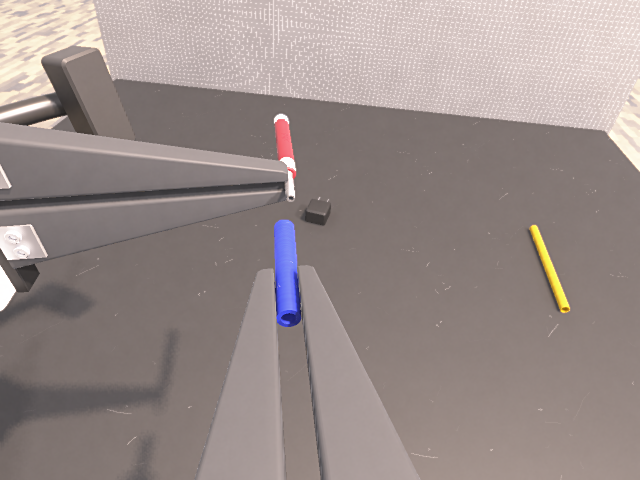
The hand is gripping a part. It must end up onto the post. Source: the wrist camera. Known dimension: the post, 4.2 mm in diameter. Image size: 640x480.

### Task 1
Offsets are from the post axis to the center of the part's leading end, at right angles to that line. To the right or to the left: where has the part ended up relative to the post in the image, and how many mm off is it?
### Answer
To the left, 3.7 mm

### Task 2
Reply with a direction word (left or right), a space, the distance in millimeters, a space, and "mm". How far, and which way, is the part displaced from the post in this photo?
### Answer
left 3.7 mm

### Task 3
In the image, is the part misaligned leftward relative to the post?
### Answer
Yes
